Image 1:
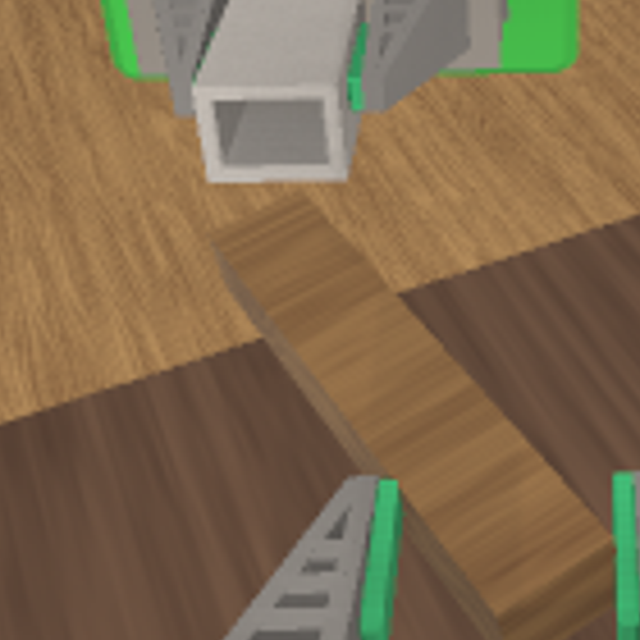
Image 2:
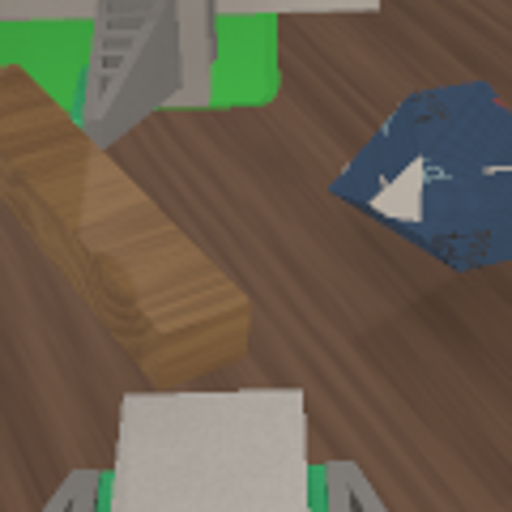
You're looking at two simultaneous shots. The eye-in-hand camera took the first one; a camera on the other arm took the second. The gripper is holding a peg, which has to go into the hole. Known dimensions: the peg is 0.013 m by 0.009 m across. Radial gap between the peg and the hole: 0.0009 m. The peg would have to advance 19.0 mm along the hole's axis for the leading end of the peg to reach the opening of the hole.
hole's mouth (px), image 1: [271, 134]
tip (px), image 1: [264, 238]
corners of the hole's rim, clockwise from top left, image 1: [212, 102], [320, 100], [328, 166], [222, 168]
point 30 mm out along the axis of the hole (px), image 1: [227, 270]
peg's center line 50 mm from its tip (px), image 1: [456, 475]
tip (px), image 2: [205, 346]
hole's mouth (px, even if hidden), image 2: [216, 442]
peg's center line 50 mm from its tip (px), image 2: [33, 155]
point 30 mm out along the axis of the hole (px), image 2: [221, 267]
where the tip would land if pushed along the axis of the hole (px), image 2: [200, 464]
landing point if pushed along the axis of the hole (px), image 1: [288, 155]

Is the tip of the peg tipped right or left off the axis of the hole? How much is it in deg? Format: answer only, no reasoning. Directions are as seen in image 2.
right, 33°

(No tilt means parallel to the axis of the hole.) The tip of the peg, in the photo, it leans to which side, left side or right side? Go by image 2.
right

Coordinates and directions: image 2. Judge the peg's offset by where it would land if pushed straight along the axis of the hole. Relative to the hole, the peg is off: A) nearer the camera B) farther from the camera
B

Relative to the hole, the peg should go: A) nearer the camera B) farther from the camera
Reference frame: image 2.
A

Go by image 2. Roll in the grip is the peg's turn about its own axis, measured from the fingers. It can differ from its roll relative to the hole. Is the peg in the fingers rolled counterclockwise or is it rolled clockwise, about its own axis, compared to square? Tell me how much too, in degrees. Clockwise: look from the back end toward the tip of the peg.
counterclockwise, 8°

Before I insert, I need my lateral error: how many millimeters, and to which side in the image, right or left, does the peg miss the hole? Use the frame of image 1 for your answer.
3.1 mm, right
